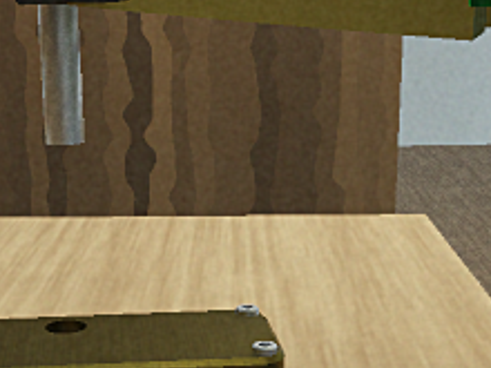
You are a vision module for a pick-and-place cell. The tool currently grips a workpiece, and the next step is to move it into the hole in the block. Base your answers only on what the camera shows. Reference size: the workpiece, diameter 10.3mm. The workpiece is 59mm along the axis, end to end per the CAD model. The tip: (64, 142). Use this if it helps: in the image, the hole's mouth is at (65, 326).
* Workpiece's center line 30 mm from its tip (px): (58, 25)
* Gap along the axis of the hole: 50.6 mm
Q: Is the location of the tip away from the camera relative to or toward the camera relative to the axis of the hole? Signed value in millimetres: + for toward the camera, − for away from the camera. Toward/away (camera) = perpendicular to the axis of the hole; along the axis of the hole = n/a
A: -3.1
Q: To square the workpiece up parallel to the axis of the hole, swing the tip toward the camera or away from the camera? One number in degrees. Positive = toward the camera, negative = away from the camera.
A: 0
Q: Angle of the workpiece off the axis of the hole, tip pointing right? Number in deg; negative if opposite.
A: 0
